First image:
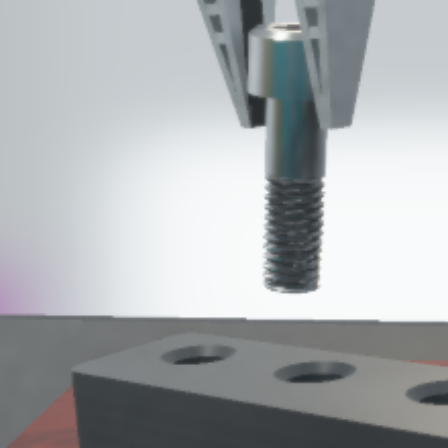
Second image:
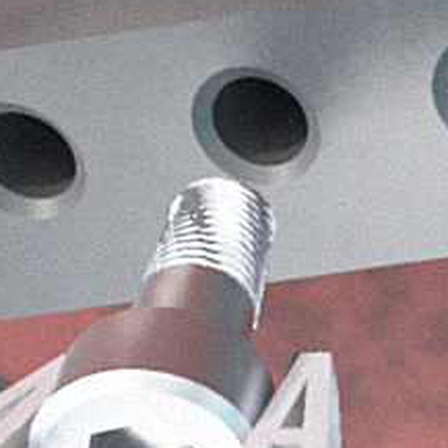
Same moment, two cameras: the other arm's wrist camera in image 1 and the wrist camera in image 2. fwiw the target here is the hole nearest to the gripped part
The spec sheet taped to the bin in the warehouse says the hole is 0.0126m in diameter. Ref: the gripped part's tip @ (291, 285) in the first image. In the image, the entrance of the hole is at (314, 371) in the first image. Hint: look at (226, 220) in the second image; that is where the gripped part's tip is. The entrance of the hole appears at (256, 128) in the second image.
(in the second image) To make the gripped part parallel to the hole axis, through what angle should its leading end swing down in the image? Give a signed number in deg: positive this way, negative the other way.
0
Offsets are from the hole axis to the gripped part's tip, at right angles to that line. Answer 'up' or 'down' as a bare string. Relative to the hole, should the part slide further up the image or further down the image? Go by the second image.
up
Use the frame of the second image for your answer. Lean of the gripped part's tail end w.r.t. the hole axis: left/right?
Right
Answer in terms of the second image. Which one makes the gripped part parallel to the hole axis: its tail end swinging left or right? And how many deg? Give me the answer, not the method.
8 degrees left
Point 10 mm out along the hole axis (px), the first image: (311, 322)
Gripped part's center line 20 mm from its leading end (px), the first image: (294, 184)
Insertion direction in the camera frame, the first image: [0.07, 0.98, 0.19]
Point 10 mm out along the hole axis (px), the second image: (235, 157)
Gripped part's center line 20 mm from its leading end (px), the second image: (200, 301)
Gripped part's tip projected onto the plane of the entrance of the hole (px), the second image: (265, 160)
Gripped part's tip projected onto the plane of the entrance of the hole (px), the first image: (298, 377)
